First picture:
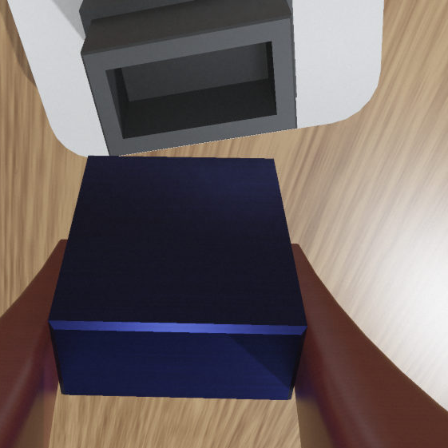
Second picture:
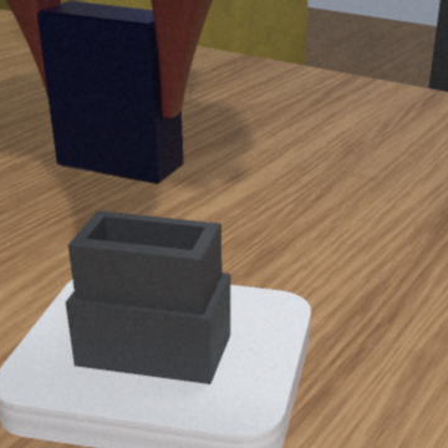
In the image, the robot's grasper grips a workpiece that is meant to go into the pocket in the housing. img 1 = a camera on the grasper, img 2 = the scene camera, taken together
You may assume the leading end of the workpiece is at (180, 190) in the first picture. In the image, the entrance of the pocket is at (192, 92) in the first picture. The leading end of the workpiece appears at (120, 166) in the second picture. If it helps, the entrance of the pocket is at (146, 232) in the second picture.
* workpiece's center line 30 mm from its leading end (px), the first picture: (177, 325)
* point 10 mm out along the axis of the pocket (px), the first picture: (193, 119)
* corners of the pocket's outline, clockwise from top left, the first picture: (105, 70), (271, 40), (277, 114), (122, 139)
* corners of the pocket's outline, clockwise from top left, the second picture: (104, 216), (205, 227), (192, 250), (85, 238)
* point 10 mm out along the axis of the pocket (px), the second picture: (144, 198)
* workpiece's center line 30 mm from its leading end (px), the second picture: (109, 41)
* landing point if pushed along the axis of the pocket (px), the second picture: (127, 242)
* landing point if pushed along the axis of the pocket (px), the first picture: (181, 127)
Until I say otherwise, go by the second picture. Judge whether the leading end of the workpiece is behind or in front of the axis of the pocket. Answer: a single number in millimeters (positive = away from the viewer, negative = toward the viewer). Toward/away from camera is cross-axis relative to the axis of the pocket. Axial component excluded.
-4.7
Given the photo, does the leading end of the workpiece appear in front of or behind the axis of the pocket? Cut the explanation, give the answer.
in front
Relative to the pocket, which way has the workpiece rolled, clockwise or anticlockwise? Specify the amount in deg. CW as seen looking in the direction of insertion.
clockwise, 11°
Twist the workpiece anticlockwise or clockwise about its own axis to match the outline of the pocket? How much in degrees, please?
anticlockwise, 11°
